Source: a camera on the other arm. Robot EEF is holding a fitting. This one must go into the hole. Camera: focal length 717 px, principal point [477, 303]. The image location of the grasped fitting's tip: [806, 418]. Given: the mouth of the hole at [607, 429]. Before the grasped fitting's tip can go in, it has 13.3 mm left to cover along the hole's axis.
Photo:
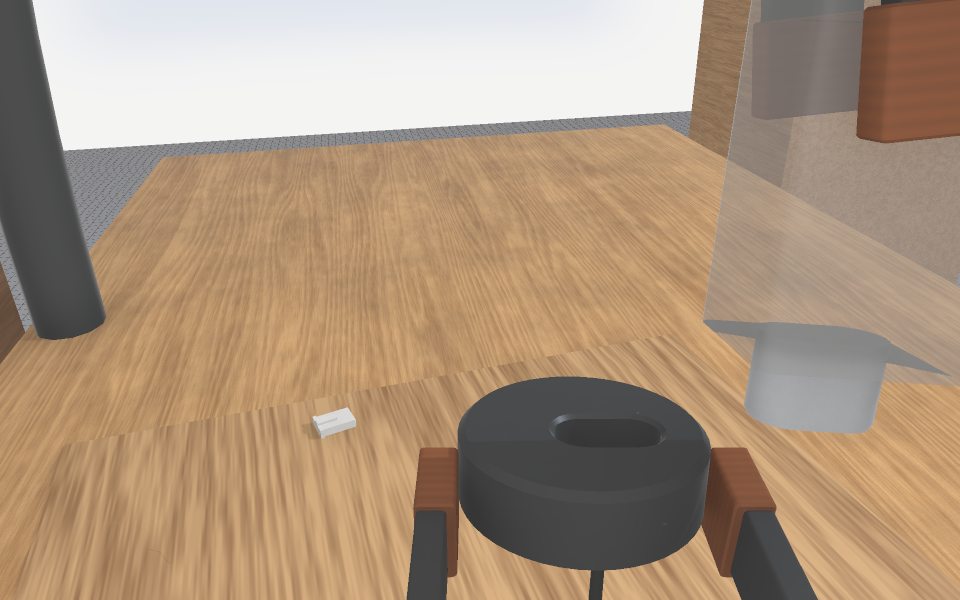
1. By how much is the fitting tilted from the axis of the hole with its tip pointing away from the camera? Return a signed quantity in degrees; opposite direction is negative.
-5.3
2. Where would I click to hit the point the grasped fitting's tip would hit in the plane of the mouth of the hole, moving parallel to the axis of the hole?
[796, 477]
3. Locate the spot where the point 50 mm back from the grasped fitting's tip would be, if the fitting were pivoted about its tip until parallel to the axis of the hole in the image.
[848, 158]
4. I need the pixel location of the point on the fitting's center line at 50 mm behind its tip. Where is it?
[857, 157]
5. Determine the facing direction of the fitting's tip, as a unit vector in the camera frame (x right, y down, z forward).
[-0.07, 0.97, 0.25]
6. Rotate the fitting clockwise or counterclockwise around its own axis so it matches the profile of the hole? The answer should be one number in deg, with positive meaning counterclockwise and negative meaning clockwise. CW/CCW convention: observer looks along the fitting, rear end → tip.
-0.1
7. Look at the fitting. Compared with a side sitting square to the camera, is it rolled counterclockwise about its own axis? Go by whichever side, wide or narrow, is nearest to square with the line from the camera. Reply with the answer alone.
Yes
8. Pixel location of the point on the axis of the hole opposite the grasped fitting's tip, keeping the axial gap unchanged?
[610, 375]
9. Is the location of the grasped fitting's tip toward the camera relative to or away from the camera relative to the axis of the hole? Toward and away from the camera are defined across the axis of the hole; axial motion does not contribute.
Toward
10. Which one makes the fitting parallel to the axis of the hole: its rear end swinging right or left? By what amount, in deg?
Left, 2.4°
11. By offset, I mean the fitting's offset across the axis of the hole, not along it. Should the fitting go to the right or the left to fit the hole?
It should go to the left.
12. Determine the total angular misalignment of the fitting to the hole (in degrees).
5.8°
